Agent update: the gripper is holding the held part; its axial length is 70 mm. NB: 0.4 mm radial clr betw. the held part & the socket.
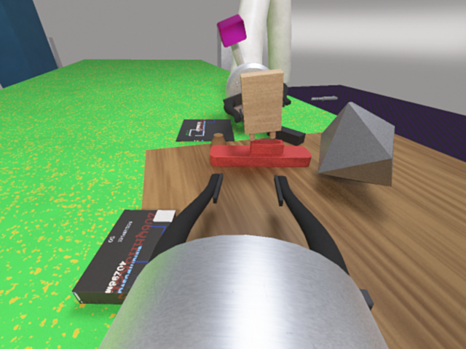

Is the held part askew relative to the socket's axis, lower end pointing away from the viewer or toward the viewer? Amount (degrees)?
away, 9°
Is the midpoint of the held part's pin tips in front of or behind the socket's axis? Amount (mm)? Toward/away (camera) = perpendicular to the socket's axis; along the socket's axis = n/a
Unclear from this view: probably between 3 mm in front and 9 mm behind. A closer look or another angle would help.
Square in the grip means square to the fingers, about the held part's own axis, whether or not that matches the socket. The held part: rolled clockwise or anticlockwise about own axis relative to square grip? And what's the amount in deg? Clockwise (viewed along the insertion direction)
clockwise, 2°
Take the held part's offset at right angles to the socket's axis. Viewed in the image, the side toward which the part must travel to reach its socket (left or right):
Right
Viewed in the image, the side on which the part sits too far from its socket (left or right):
Left
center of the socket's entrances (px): (267, 141)
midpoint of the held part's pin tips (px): (262, 138)
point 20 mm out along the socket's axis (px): (269, 124)
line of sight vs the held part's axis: 59°
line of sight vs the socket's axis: 67°
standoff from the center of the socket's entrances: 2 mm
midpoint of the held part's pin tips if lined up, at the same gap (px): (267, 140)
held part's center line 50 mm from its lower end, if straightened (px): (267, 92)
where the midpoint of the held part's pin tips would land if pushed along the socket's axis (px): (262, 140)
